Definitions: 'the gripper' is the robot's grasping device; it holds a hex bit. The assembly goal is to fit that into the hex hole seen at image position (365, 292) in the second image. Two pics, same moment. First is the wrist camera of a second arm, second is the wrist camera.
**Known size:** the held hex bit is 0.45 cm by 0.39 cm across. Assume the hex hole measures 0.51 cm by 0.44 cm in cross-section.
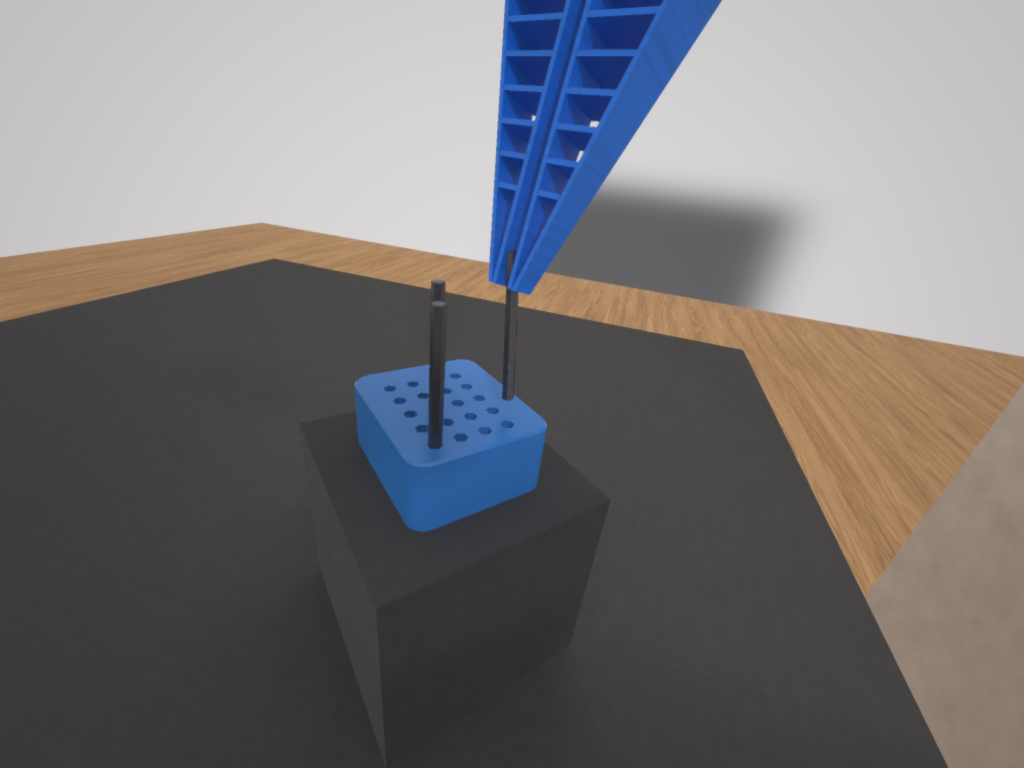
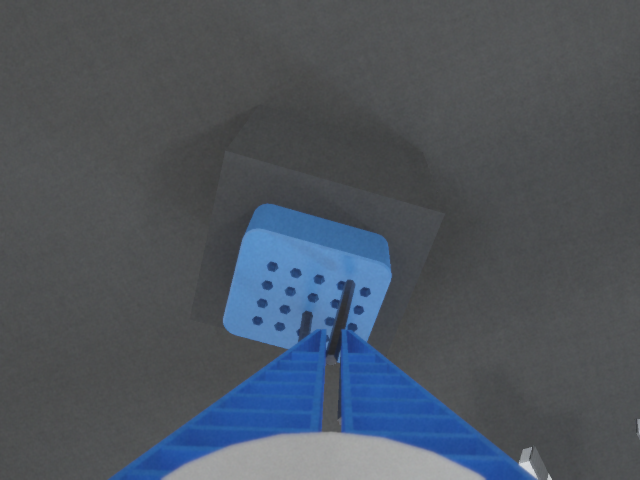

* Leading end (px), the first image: (507, 398)
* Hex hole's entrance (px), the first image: (507, 424)
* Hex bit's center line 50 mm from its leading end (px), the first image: (513, 254)
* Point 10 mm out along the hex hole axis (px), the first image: (510, 399)
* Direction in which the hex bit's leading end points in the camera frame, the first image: [-0.04, 0.92, 0.39]
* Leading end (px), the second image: (350, 283)
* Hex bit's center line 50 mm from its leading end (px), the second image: (331, 358)
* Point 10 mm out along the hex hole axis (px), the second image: (365, 305)
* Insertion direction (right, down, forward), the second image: [0.06, -0.43, 0.90]
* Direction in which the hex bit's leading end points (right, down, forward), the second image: [0.16, -0.39, 0.90]
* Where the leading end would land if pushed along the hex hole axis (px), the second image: (350, 277)
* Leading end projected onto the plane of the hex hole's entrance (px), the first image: (506, 410)

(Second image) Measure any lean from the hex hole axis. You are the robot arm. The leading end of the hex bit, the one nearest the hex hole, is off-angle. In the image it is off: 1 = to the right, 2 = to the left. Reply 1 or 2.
1

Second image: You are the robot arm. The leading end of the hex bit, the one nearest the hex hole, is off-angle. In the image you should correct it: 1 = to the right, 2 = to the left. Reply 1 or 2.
2

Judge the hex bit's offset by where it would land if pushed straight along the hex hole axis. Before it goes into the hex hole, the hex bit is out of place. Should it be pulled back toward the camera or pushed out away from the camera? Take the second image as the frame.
Pushed out

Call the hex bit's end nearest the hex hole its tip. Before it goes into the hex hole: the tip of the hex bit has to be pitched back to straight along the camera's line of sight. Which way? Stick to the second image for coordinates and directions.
Toward the lens

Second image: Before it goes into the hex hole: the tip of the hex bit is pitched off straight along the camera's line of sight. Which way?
Away from the lens

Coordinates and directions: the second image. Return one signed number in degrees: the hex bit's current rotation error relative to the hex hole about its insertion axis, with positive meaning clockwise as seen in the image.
-15

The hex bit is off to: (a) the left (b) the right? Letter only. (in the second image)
a

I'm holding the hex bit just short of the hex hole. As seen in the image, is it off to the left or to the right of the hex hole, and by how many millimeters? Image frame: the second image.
To the left, 6.0 mm
